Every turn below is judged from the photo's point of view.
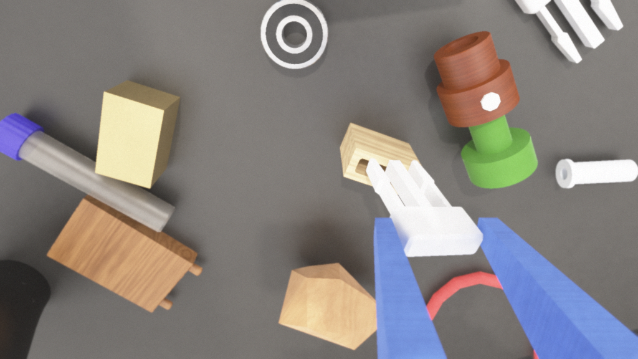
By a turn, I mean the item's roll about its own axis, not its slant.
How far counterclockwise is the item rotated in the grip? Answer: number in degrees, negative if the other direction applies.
-12
